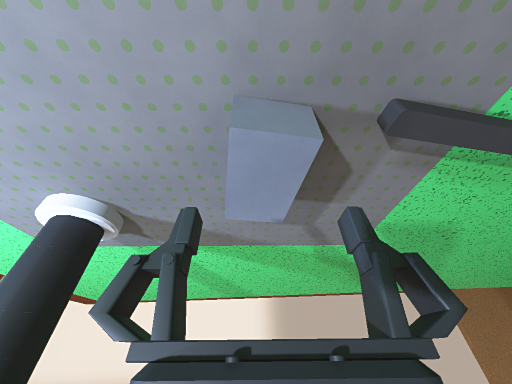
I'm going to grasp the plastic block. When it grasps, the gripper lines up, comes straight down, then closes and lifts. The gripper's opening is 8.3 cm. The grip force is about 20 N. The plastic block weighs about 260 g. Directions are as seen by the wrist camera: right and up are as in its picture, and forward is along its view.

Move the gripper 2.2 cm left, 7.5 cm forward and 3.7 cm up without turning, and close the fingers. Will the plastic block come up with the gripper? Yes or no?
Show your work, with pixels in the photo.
Open fingertips: (199, 167) and (284, 167)
Their height above the table: 1.1 cm
Way in: a finger hits the plastic block at (297, 186).
Answer: No

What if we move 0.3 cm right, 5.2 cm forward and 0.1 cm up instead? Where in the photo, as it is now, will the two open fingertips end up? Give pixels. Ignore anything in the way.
(221, 206) and (318, 206)

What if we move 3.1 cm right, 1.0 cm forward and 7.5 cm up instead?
(253, 95) and (382, 96)
